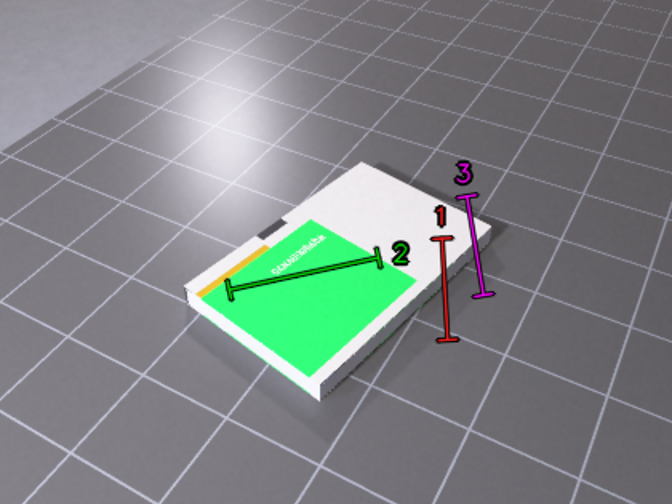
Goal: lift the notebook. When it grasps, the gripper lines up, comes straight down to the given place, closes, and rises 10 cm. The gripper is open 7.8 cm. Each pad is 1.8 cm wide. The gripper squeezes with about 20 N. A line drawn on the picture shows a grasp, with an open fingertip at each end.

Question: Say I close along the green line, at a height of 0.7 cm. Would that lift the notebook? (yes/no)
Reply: no
